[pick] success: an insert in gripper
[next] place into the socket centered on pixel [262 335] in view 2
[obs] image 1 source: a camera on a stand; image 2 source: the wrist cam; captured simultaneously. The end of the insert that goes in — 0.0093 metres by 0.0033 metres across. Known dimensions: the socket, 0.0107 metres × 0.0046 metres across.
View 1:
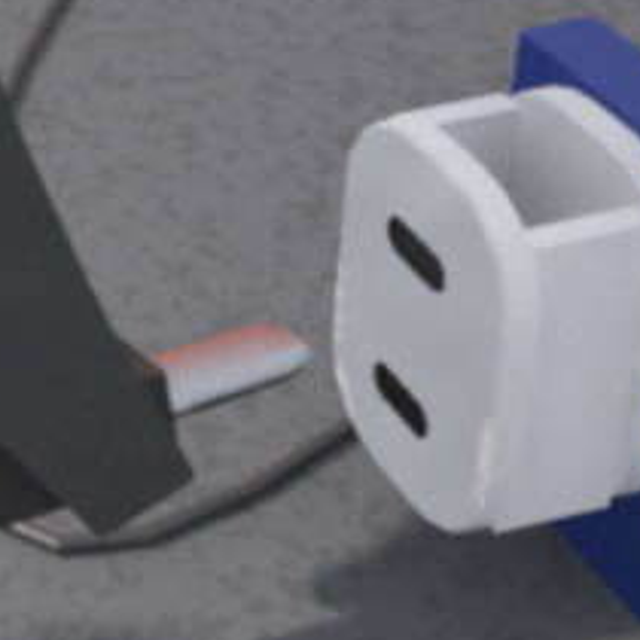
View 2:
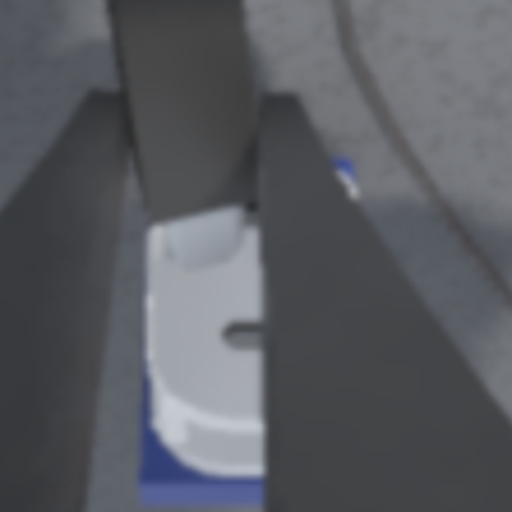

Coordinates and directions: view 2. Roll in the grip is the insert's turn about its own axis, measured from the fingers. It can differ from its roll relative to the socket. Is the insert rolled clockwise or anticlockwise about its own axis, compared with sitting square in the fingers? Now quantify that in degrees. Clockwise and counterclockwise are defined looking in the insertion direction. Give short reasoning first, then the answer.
Across its tip, its midline runs from (181,265) to (234,252)
Square in the fingers, that would run from (180,259) to (234,258)
So it's rolled about 15° anticlockwise
=> 15° anticlockwise
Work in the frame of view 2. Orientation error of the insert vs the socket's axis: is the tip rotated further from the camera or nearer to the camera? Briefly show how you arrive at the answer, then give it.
If it were straight, the insert would be seen about 30° from end-on
It's seen about 34° from end-on
Its rear end leans 34 - 30 = 4° further from the camera, so its tip points nearer to the camera
=> Nearer
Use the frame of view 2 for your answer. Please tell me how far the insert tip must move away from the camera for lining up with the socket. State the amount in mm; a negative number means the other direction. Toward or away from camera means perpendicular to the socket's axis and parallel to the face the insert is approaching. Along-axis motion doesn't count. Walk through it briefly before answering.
View 2: tip at (207,258), socket at (262,335)
View 1: tip at (292,344), socket at (415,253)
Let g be the gap along the axis, d the offset away from view 2's camera, and s the offset to the right in view 2
s ≈ -7.2 mm
In view 2 it looks 8.7 mm out along the axis: 0.45 g + 0.89 d + 0.04 s = 8.7
In view 1 it looks 13.2 mm out along the axis: 0.89 g + 0.31 d + 0.34 s = 13.2
Solving: g = 17.1 mm, d = 1.5 mm
=> -1.5
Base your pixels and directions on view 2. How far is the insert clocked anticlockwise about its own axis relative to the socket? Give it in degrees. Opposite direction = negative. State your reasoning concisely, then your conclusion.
Across its tip, its midline runs from (181,265) to (234,252)
Matched to the socket, that would run from (180,259) to (234,257)
So it's rolled about 15° anticlockwise
=> 15
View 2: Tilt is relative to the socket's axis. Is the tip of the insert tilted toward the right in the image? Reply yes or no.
yes
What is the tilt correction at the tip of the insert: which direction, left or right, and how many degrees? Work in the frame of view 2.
Left, 4°
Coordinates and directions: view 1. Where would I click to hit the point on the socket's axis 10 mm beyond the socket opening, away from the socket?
(323,273)
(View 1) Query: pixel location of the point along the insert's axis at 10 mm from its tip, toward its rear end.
(200,375)
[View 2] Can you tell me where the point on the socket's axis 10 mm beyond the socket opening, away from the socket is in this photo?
(265,299)
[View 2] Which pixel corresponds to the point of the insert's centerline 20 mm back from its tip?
(193,157)
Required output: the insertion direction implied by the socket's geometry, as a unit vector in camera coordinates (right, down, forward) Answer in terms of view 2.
[0.01, 0.63, 0.77]
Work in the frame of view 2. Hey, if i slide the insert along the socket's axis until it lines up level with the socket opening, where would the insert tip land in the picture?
(207,323)
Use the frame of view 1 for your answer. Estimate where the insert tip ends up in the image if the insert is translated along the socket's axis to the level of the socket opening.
(454,308)
